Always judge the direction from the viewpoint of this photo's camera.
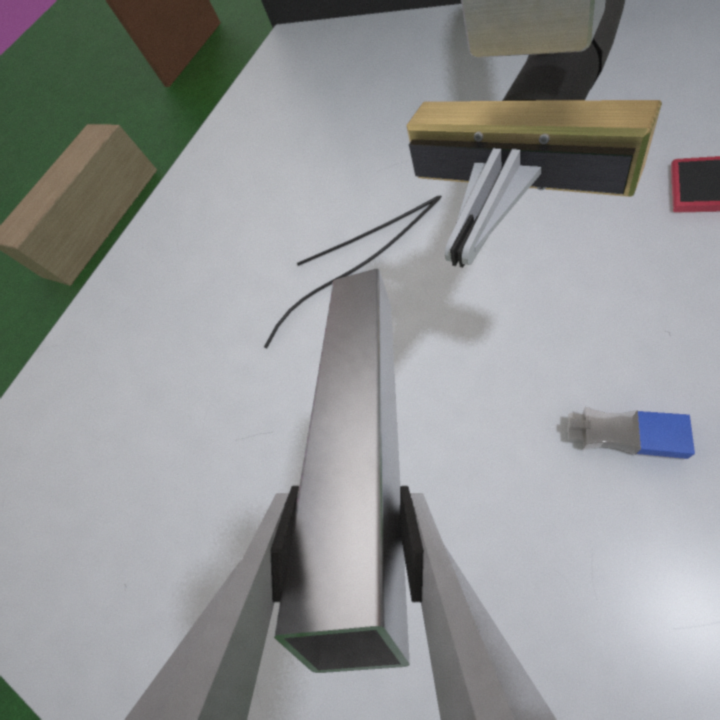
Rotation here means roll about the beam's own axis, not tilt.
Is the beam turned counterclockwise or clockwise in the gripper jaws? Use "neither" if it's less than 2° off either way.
Counterclockwise
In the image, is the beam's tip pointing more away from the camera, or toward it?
Away
